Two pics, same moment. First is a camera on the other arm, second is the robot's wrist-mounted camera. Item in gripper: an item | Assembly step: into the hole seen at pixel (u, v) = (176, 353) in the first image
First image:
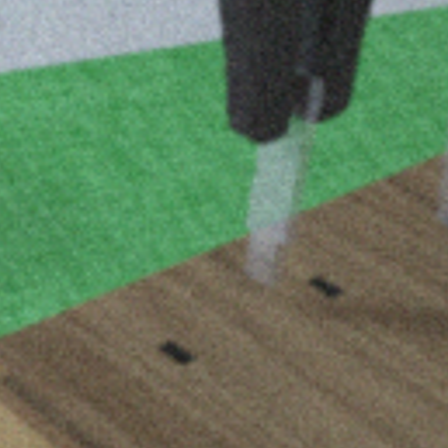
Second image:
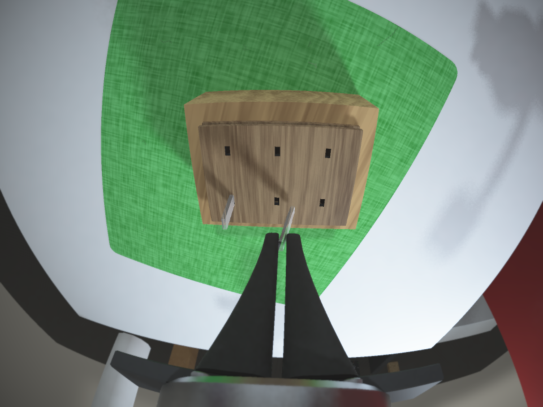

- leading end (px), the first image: (262, 279)
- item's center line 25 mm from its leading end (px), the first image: (295, 91)
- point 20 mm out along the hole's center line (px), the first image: (183, 213)
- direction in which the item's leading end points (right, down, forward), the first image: [-0.12, 0.92, 0.36]
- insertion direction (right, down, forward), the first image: [0.01, 0.85, 0.53]
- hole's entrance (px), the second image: (322, 202)
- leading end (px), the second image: (292, 209)
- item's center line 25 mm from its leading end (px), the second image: (282, 242)
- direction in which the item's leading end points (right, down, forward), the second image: [0.26, -0.60, 0.76]
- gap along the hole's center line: 3 mm
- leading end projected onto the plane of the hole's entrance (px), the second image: (292, 205)
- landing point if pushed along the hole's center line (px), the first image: (260, 300)
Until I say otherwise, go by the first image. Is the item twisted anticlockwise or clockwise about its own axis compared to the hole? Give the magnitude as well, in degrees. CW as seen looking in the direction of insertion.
Unclear from this view: somewhere between 21.0° clockwise and 10.0° anticlockwise. I'd look again from closer, or from another side.
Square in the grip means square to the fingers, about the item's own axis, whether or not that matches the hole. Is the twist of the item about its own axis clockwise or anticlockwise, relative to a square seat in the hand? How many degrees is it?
Can't tell exactly from this view: probably between 20.0° clockwise and 11.0° anticlockwise. I'd look again from closer, or from another side.
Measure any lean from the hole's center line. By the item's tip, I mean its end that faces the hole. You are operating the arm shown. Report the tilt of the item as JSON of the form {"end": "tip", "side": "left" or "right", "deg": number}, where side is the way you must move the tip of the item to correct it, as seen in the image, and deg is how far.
{"end": "tip", "side": "right", "deg": 5.7}
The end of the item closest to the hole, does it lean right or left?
It leans left.
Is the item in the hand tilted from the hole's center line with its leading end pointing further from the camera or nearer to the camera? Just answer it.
nearer
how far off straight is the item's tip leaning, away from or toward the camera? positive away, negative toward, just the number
-11.2°
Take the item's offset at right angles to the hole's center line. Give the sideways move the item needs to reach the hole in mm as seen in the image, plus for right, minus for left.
-10 mm
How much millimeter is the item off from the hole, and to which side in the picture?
10 mm to the right
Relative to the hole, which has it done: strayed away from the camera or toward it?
away
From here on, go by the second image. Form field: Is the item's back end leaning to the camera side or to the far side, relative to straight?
The back end leans 2.3° to the far side.
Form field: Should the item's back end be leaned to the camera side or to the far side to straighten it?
The back end should be leaned 2.3° to the camera side.
